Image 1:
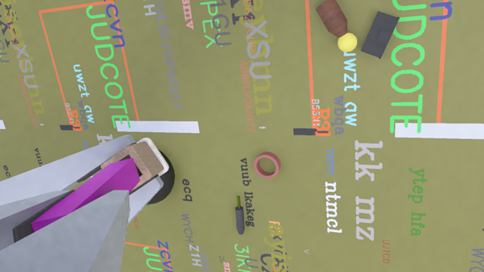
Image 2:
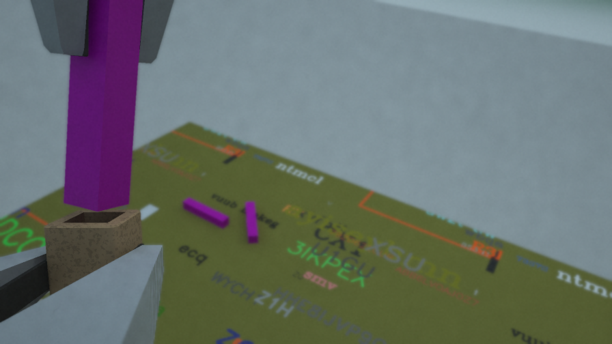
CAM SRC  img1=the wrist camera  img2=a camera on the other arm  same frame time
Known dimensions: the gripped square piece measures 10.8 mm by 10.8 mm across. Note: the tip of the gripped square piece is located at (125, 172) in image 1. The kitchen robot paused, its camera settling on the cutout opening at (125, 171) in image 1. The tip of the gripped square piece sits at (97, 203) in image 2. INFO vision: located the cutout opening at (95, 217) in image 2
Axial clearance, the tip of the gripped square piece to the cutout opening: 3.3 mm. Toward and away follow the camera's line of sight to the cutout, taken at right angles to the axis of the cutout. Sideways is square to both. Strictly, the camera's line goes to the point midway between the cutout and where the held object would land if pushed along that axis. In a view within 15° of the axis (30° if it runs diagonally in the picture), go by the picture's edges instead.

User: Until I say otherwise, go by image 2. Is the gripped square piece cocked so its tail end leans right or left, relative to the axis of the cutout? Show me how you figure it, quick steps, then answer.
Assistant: Leading end at (97, 203)
30 mm back along its center line: (103, 84)
If it were straight, that would be at (88, 84)
The difference has a component of 15.2 px right
At about 4.46 px/mm, that's 15.2 / 4.46 = 3.4 mm
Its tail end leans asin(3.4 / 30) = 7° that way, so its leading end points left
Answer: Right

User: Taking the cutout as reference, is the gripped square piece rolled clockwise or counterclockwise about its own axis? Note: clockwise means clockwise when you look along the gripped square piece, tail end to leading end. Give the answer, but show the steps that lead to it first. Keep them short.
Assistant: Across its leading end, its midline runs from (80, 199) to (113, 207)
Matched to the cutout, that would run from (76, 201) to (118, 206)
So it's rolled about 20° clockwise
Answer: Clockwise

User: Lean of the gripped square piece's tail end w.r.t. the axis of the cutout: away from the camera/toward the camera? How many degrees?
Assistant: Toward, 4°

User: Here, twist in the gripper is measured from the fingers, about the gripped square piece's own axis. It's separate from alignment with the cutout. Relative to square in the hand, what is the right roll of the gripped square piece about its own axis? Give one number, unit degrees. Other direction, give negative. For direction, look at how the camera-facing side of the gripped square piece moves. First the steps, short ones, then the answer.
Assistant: Across its leading end, its midline runs from (80, 199) to (113, 207)
Square in the fingers, that would run from (84, 199) to (109, 208)
So it's rolled about 13° right
Answer: +13
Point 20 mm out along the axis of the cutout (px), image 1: (107, 179)
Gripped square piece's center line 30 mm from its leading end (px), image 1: (100, 195)
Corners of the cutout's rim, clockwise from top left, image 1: (109, 167), (128, 154), (142, 174), (123, 188)
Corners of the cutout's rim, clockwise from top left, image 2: (62, 222), (84, 212), (125, 212), (107, 222)
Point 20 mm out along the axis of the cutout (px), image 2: (89, 138)
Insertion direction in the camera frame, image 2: [0.00, 0.99, 0.15]
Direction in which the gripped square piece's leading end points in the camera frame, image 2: [-0.12, 0.98, 0.16]
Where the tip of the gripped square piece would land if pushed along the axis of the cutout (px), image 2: (98, 216)
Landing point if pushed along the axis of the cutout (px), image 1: (127, 170)
